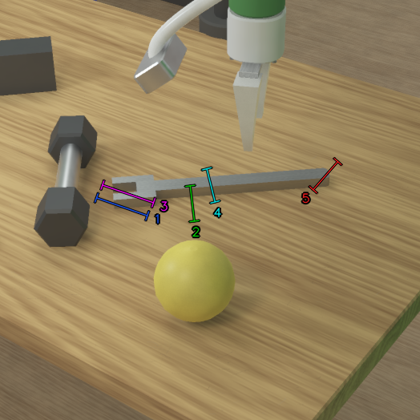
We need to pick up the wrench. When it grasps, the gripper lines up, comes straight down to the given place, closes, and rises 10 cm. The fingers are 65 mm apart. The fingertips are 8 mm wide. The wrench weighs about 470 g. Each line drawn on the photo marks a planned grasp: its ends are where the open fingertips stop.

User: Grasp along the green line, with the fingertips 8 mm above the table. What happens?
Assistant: A finger hits the wrench on the way in.
